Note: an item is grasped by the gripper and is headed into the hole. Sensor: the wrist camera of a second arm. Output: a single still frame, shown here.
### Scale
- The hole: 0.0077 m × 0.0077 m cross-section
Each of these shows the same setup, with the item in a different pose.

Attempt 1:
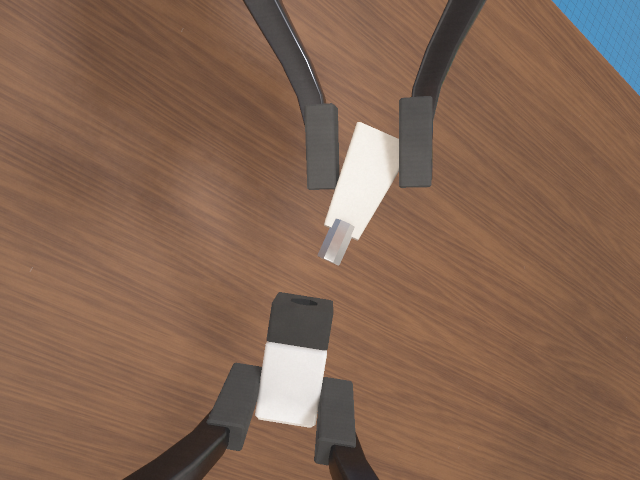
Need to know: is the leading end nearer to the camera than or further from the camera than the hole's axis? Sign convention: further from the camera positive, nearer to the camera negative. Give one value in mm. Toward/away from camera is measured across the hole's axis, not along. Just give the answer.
4.0
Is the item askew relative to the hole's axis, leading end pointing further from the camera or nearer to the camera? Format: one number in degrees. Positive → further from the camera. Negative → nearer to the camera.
-8.3
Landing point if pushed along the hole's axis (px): [321, 301]
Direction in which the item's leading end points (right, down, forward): [-0.41, 0.91, -0.08]

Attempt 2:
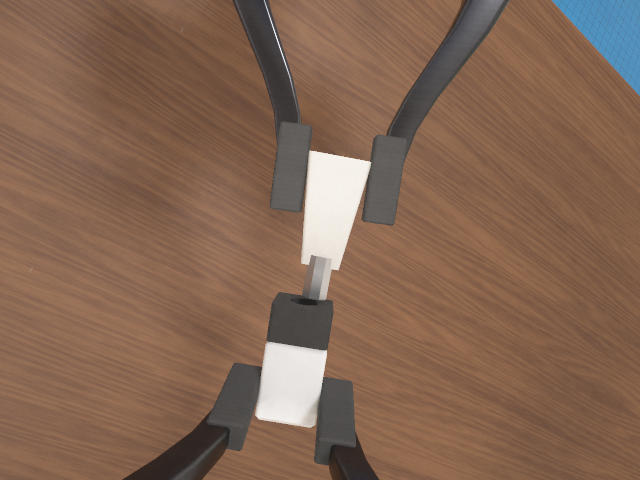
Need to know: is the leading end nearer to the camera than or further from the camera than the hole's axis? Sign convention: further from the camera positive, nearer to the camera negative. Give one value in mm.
2.7
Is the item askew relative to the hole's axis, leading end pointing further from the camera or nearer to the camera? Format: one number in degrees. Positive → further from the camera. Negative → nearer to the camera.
-1.2
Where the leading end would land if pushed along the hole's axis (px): [313, 301]
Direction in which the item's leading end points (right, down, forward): [-0.18, 0.98, 0.04]
